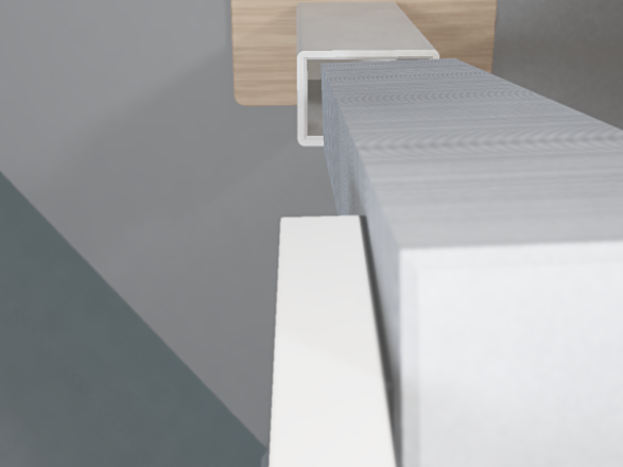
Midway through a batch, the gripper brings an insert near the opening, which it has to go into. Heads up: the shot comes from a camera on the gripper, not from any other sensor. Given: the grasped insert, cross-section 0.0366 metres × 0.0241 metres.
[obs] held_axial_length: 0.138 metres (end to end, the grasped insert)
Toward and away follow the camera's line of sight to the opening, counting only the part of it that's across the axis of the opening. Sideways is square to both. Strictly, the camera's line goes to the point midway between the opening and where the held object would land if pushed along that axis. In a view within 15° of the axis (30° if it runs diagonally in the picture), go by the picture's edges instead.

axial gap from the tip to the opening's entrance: 23.2 mm
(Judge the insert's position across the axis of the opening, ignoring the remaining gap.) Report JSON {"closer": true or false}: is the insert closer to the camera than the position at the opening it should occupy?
{"closer": true}
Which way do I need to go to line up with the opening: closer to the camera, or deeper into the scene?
Deeper into the scene.
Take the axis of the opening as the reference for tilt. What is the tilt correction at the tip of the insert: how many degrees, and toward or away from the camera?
7° toward the camera
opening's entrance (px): (367,98)
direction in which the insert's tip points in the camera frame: [-0.01, -0.15, 0.99]
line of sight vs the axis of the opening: 18 deg
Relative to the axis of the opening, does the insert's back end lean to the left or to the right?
right
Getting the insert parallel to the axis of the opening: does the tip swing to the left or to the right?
right
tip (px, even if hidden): (388,103)
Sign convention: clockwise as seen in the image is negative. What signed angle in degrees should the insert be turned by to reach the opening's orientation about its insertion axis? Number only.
-2
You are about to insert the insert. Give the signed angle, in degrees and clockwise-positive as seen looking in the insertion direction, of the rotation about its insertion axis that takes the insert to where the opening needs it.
+2°
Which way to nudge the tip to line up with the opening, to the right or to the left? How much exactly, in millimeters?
left, 5.2 mm
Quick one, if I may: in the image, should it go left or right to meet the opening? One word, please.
left
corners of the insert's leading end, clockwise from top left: (325,67), (449,62), (449,139), (327,144)
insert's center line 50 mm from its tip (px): (422,144)
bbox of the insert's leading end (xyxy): [325, 62, 449, 144]
